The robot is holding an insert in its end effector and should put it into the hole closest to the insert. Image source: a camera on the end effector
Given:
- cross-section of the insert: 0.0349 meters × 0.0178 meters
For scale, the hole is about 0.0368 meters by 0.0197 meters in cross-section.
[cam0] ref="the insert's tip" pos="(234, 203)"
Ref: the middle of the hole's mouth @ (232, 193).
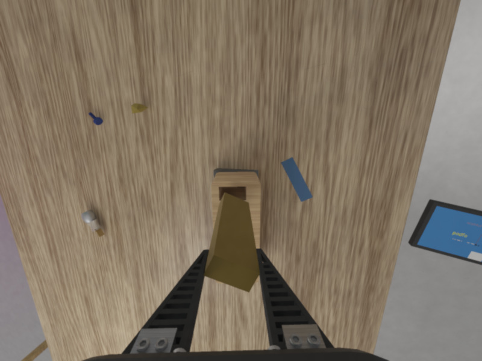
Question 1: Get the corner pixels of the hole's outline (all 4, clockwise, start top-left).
(218, 186), (246, 186), (246, 200), (219, 200)

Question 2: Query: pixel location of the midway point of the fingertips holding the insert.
(232, 251)

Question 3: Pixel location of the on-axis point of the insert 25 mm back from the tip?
(233, 210)

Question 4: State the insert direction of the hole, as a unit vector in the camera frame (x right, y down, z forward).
[-0.02, -0.26, 0.97]

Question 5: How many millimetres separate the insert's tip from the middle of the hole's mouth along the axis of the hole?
Can't tell exactly at this size: about 5 to 33 mm. A closer look would settle it.

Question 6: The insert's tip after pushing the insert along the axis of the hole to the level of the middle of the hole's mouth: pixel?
(234, 201)

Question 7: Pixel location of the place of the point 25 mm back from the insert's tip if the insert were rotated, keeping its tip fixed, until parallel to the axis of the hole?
(233, 210)

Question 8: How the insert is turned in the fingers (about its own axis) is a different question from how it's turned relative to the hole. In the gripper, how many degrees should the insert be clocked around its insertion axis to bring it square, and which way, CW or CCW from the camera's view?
25° CCW

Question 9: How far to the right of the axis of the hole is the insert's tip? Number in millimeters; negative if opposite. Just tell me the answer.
2

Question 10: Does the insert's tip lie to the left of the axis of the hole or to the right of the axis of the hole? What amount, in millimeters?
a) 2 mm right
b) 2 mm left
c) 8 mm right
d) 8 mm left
a

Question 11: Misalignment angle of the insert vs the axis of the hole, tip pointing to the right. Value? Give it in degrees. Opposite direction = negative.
0

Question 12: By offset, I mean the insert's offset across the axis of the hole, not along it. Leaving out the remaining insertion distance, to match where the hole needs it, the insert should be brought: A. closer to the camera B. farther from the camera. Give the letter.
A

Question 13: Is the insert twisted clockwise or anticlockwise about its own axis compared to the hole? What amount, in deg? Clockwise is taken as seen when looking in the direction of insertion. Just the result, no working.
clockwise, 25°
